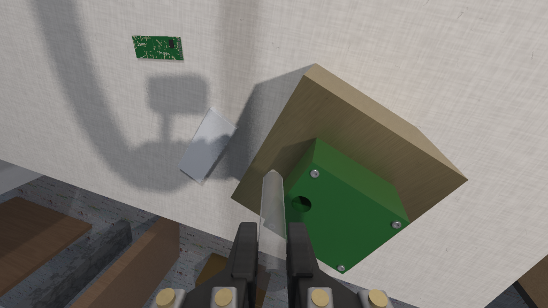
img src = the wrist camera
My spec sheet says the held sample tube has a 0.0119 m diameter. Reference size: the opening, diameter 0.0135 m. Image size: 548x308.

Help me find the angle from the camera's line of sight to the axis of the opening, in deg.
39
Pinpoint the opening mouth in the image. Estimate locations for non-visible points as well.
(301, 204)
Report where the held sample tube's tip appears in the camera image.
(272, 171)
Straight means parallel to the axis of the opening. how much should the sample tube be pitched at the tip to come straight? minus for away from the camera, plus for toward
+4°
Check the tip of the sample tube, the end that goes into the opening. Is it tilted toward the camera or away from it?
Away from it
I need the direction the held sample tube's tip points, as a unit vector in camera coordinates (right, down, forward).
[0.00, -0.43, 0.90]
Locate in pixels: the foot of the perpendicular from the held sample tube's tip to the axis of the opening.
(301, 204)
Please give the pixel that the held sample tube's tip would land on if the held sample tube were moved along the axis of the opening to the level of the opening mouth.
(273, 171)
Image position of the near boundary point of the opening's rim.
(304, 196)
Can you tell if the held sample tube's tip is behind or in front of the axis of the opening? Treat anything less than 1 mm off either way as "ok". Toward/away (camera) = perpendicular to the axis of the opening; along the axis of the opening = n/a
in front
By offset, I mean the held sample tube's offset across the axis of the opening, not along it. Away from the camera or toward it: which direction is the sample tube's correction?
Away from the camera.
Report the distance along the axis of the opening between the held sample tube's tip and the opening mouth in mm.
0.5 mm
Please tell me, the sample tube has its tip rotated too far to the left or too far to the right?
Too far to the left.
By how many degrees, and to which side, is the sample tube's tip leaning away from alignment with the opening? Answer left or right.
13 degrees, left
